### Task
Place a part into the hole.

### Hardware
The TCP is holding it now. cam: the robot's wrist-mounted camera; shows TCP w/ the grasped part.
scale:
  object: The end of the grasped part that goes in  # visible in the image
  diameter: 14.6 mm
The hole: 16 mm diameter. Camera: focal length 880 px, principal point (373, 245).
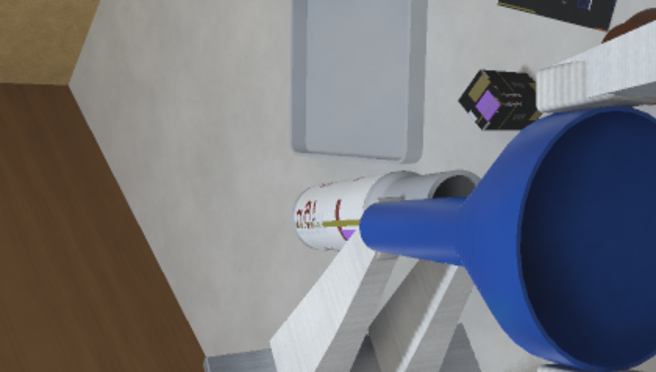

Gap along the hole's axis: 1.7 mm
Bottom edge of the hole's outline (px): (462, 240)
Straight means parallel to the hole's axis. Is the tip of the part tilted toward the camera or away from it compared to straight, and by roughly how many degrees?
Toward the camera, 7°
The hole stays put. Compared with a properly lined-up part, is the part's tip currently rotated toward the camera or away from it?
The tip is rotated 7° toward the camera.
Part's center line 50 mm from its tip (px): (522, 234)
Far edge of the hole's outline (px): (488, 206)
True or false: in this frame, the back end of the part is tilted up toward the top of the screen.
False
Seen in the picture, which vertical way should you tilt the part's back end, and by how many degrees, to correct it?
Up, 3°
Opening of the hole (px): (460, 208)
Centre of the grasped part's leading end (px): (381, 226)
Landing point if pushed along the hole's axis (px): (378, 226)
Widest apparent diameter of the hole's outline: 66 px
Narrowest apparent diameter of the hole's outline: 57 px
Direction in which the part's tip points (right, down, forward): [-0.51, -0.05, 0.86]
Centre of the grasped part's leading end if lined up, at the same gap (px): (463, 207)
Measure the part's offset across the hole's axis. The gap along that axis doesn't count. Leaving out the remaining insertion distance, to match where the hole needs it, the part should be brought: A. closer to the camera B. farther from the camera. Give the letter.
B
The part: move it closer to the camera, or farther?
Farther
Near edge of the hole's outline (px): (431, 209)
